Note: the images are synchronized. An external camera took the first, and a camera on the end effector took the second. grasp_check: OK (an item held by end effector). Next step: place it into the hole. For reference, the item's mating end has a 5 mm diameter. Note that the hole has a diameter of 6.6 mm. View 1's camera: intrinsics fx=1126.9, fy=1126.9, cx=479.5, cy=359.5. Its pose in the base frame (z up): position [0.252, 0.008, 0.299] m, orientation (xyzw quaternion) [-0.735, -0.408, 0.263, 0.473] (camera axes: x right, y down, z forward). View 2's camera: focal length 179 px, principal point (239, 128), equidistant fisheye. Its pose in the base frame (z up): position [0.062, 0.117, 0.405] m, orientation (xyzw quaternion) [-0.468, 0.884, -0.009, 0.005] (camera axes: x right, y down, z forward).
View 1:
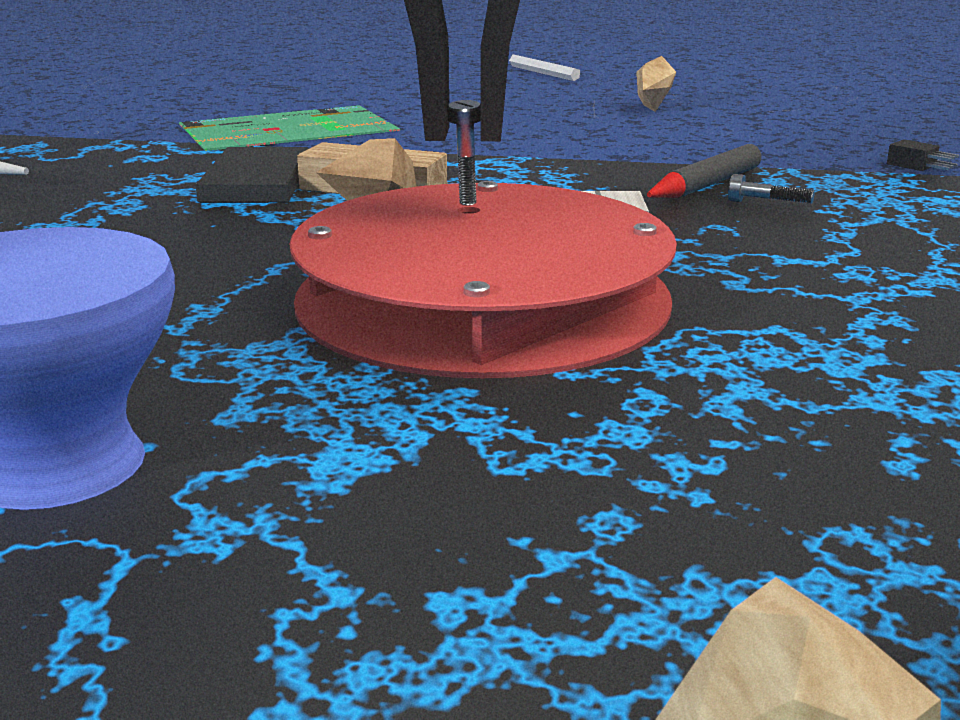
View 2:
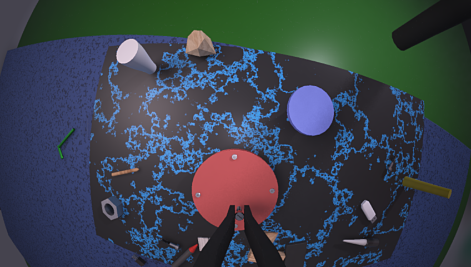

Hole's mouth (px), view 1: (468, 210)
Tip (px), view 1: (467, 202)
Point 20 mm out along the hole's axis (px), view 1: (468, 141)
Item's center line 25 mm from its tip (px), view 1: (464, 116)
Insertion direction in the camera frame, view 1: [0.00, 0.91, 0.41]
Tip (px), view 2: (238, 208)
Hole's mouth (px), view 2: (238, 210)
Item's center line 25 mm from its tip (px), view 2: (239, 215)
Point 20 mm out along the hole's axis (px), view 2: (238, 217)
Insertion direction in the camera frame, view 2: [0.00, 0.02, 1.00]
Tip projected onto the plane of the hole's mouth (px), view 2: (239, 206)
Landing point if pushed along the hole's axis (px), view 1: (468, 215)

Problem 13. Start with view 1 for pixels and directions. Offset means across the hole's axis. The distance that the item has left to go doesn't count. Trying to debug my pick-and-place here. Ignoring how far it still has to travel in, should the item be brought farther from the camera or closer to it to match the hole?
Farther

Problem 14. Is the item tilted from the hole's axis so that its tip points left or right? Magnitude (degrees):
Right, 2°

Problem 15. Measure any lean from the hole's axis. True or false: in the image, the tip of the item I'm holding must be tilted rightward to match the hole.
False

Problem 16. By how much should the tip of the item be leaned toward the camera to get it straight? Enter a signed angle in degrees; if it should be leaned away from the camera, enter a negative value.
5°

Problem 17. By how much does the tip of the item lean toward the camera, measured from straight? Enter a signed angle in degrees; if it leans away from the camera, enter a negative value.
-5°
